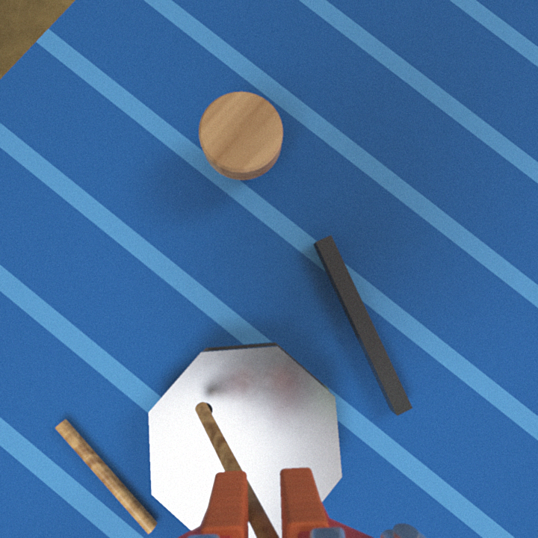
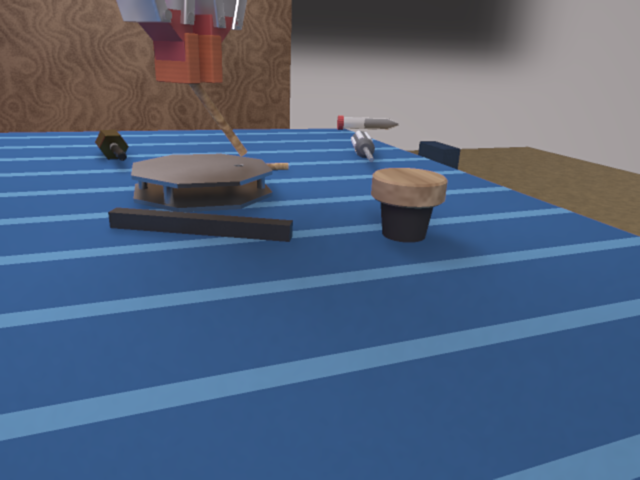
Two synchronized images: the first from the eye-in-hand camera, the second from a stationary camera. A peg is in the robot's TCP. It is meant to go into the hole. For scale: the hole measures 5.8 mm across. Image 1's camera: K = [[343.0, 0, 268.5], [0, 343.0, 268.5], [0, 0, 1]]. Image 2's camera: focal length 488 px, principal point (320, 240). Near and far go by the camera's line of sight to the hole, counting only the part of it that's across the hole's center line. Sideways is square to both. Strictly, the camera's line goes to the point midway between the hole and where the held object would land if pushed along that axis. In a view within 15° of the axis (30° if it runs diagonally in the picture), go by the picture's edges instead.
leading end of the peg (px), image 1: (200, 407)
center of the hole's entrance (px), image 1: (205, 410)
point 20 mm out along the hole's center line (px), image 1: (196, 428)
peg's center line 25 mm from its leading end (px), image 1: (224, 453)
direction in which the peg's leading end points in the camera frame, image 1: [-0.48, -0.27, 0.84]
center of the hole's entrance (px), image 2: (238, 165)
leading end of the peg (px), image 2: (243, 153)
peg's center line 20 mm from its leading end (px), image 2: (224, 125)
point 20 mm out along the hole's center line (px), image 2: (238, 131)
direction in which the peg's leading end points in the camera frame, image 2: [0.49, 0.71, 0.49]
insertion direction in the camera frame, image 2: [-0.04, 0.94, 0.35]
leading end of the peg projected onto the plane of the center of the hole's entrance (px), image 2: (244, 166)
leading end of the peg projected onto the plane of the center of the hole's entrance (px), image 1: (203, 401)
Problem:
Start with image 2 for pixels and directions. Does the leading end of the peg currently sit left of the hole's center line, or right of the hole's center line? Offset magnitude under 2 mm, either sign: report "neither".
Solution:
right
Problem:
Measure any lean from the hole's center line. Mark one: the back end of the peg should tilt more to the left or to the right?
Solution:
right
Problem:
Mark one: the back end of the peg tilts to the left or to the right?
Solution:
left
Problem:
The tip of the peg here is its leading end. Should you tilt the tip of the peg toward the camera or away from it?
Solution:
toward
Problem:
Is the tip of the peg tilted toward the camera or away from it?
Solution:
away
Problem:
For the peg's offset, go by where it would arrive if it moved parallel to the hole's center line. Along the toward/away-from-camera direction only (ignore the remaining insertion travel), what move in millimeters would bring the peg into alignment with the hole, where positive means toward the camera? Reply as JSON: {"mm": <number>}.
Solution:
{"mm": -1.8}
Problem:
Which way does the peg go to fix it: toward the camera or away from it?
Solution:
Away from the camera, 1.8 mm.
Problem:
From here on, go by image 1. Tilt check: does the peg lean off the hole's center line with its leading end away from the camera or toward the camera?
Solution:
toward
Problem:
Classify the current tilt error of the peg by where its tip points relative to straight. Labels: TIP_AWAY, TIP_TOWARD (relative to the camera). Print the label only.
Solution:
TIP_TOWARD
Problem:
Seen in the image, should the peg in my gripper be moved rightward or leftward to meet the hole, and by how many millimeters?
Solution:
Rightward, 2.1 mm
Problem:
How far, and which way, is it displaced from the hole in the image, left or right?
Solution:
2.1 mm left
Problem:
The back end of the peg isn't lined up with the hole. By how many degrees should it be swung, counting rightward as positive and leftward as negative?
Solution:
-34°
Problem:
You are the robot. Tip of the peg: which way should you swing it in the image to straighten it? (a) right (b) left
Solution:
a
